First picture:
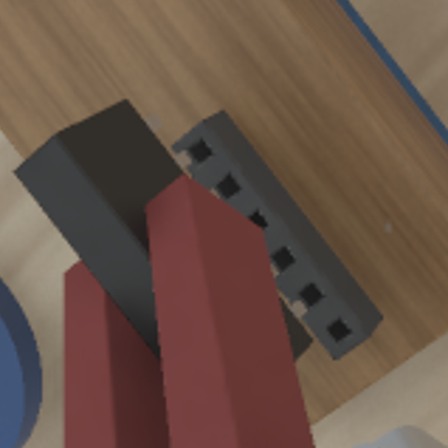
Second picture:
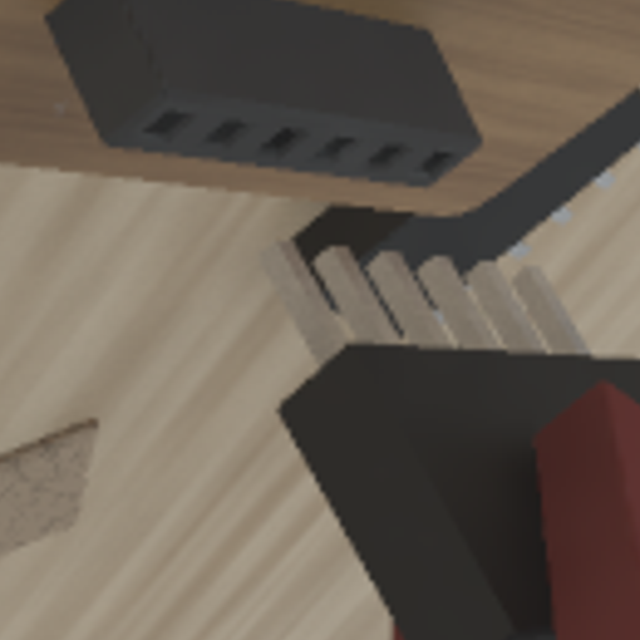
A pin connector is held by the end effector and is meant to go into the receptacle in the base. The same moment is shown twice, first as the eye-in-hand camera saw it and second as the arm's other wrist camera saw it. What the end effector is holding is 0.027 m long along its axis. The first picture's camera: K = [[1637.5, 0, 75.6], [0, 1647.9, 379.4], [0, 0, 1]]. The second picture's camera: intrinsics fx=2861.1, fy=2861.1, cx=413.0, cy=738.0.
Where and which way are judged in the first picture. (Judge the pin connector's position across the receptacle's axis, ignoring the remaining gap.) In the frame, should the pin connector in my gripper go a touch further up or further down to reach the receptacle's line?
down
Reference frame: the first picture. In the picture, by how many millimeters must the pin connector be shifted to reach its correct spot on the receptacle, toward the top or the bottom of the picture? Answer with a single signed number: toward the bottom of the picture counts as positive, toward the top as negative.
+4.1 mm
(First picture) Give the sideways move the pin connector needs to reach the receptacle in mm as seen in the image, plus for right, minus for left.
+3.1 mm
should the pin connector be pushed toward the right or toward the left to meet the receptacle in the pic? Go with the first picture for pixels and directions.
toward the right
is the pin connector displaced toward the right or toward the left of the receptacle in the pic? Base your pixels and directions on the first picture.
toward the left
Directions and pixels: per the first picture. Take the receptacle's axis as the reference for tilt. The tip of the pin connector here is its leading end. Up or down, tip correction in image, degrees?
Down 3°
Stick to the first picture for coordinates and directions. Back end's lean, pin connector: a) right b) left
b
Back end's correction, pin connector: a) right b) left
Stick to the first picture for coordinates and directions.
a
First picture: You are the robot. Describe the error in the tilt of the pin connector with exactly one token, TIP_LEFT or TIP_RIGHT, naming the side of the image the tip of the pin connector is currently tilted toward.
TIP_RIGHT
